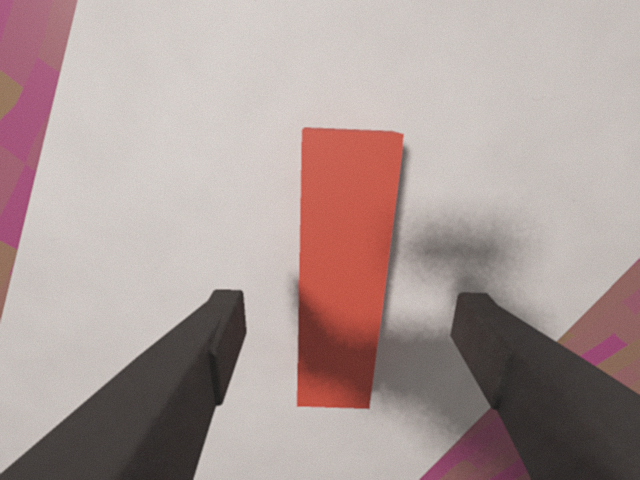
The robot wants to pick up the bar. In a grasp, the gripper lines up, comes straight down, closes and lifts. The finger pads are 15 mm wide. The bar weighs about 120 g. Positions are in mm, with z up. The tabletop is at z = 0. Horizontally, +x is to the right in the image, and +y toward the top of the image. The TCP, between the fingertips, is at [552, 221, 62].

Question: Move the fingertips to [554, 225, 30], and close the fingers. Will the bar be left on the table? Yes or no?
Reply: Yes

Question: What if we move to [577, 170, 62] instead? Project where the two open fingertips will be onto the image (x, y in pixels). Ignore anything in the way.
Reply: [318, 423] and [496, 426]

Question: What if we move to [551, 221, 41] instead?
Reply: [253, 283] and [430, 285]

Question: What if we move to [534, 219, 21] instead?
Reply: [226, 265] and [380, 267]

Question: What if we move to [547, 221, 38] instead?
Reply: [246, 279] and [419, 281]

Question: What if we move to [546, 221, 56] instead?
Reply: [233, 302] and [430, 305]

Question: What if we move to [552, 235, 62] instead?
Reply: [242, 274] and [459, 277]

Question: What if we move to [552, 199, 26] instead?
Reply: [266, 309] and [417, 311]
